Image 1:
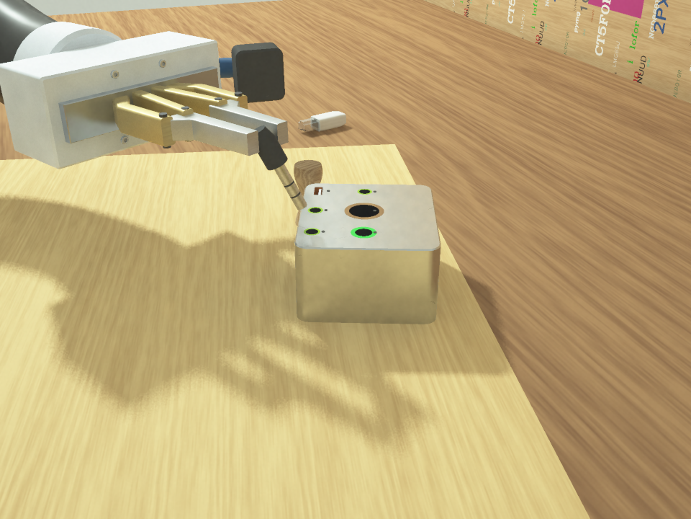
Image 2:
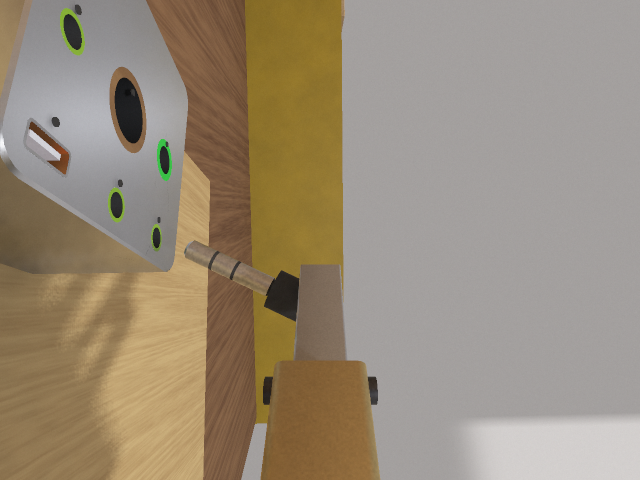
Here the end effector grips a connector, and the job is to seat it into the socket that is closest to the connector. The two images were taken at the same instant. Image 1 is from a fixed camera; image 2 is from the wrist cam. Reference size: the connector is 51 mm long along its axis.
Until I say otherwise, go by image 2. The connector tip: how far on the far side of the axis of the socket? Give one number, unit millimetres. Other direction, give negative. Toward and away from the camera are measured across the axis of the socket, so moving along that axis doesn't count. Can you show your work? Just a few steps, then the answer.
Image 2: leading end at [188, 248], socket at [156, 237]
Image 1: leading end at [303, 208], socket at [311, 231]
Let g be the gap along the axis, d the offset away from image 2's camera, and s the offset downward in image 2
s ≈ 3.5 mm
In image 2 it looks 9.2 mm out along the axis: 0.94 g + 0.35 d = 9.2
In image 1 it looks 13.2 mm out along the axis: 0.9 g - 0.43 d - 0.1 s = 13.2
Solving: g = 12.1 mm, d = -6.2 mm
Final answer: -6.2
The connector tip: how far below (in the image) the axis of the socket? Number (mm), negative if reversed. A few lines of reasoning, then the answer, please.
Leading end at [188, 248], socket at [156, 237]
Gap along the axis ≈ 12.2 mm
Pushed straight in, it lands at [149, 248]
Its miss has a component of 10.7 px down in the image
Scale that way ≈ 3.08 px/mm
Offset = 10.7 / 3.08 = 3.5 mm
Final answer: 3.5
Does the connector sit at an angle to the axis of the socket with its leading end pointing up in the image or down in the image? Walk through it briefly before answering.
Leading end at [188, 248]
30 mm back along its center line: [273, 288]
If it were straight, that would be at [282, 246]
The difference has a component of 41.3 px down in the image
At about 3.15 px/mm, that's 41.3 / 3.15 = 13.1 mm
Its rear end leans asin(13.1 / 30) = 26° that way, so its leading end points up in the image
Final answer: Up
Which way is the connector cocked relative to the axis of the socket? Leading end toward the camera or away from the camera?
Away
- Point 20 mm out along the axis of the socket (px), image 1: [311, 198]
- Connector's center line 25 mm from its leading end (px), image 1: [281, 171]
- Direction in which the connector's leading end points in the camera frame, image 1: [0.43, 0.76, 0.48]
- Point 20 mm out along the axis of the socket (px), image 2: [217, 236]
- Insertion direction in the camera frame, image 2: [-1.00, 0.01, -0.02]
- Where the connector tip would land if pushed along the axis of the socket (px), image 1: [303, 227]
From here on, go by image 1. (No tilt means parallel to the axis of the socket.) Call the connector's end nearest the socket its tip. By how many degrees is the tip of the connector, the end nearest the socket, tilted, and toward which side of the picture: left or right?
26° to the right
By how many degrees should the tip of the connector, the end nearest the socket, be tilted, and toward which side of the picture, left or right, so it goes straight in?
26° to the left
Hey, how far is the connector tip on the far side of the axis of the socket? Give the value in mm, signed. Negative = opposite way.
5.2
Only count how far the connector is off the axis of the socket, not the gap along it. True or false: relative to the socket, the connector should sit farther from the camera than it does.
False
